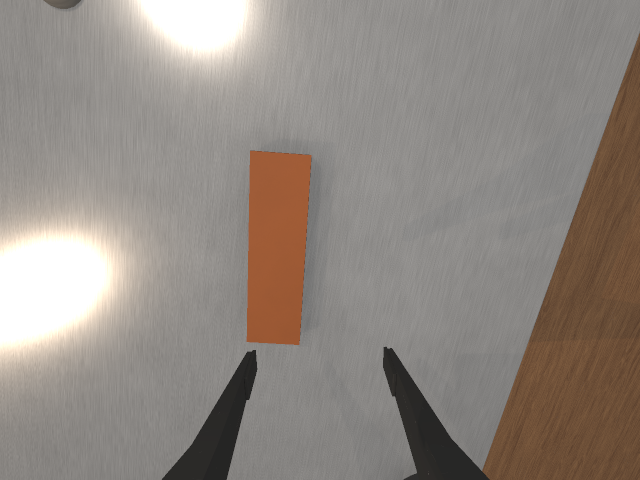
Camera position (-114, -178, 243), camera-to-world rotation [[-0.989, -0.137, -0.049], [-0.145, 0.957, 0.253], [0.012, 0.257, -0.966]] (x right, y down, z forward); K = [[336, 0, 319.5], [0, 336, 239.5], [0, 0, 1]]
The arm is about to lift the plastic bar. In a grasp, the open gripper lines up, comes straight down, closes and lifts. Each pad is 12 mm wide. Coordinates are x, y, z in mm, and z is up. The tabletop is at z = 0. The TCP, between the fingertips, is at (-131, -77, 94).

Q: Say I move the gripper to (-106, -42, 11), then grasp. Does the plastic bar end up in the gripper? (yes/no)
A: yes

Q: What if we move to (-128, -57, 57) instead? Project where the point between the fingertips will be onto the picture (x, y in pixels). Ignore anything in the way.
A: (310, 350)

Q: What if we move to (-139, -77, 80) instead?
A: (334, 344)

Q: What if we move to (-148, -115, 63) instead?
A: (358, 272)

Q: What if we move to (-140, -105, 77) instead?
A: (344, 296)
